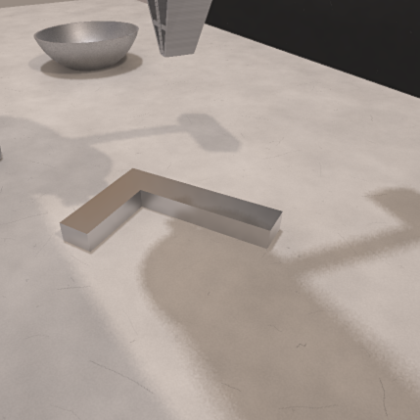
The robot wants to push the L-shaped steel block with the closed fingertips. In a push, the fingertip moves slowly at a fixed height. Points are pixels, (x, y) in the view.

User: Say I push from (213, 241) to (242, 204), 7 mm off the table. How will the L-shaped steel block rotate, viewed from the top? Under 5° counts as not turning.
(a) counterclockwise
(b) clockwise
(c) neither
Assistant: a
